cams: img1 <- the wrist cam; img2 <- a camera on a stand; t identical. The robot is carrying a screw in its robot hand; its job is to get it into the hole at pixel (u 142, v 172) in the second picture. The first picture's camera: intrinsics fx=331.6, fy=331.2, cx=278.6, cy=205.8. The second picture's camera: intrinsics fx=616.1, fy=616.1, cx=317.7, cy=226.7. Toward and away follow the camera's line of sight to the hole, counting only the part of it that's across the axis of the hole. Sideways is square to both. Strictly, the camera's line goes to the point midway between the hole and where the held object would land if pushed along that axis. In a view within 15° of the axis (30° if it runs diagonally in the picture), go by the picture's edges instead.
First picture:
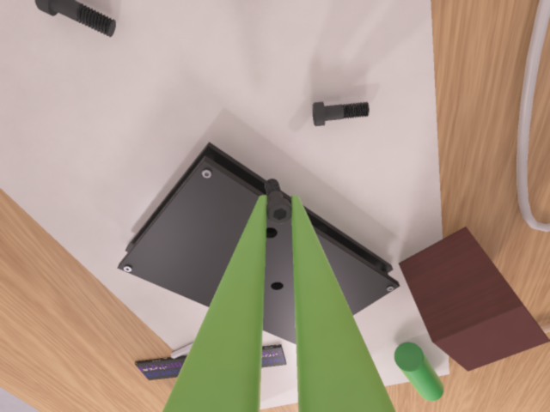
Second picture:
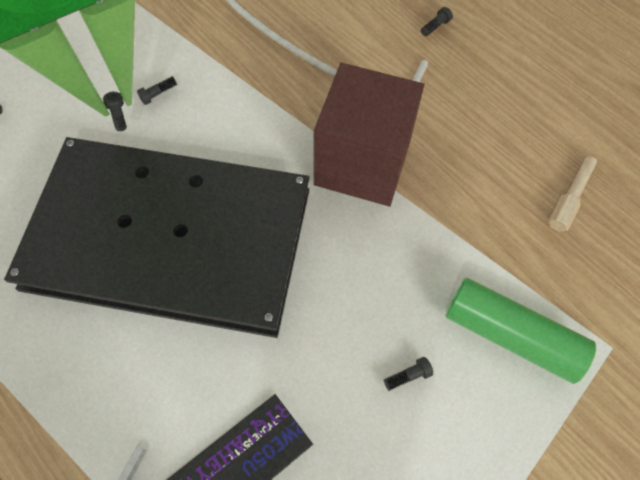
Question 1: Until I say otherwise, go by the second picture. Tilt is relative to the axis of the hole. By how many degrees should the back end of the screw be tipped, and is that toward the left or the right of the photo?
7°, toward the left.
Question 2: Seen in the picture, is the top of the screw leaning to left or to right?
right
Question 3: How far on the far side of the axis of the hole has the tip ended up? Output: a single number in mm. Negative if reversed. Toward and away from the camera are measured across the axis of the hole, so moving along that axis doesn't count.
38.2
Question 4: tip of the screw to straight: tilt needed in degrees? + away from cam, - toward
+5°
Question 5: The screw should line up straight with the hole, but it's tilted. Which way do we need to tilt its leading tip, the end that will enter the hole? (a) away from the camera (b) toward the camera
a
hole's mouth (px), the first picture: (270, 232)
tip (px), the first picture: (271, 184)
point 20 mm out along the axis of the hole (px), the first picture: (270, 256)
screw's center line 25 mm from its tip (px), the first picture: (278, 210)
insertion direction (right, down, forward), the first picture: [-0.04, -0.61, 0.79]
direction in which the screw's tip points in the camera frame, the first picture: [-0.16, -0.55, 0.82]
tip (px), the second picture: (121, 127)
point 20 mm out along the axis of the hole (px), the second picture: (134, 156)
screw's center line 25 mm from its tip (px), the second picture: (113, 101)
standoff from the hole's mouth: 2.9 mm
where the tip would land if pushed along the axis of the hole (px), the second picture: (122, 130)
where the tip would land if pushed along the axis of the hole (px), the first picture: (271, 181)
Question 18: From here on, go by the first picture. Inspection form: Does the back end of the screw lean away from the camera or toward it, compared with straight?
The back end leans 4° toward the camera.
